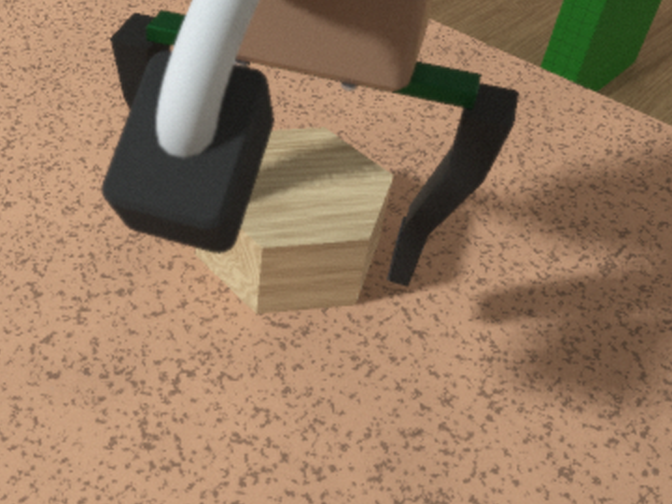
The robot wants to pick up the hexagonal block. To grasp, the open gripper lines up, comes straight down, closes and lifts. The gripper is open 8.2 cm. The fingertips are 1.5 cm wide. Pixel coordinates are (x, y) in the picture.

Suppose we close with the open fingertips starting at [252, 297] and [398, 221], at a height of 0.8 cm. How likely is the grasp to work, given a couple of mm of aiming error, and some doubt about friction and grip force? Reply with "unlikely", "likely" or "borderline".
borderline
